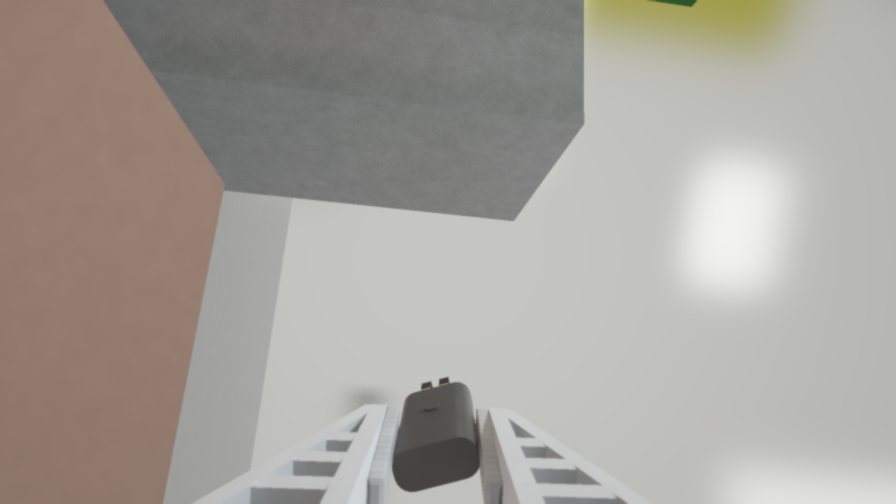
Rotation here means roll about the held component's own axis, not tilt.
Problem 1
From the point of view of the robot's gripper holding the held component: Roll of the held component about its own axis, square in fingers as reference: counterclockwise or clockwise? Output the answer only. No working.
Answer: counterclockwise
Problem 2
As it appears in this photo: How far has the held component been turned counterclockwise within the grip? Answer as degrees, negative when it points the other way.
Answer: 17
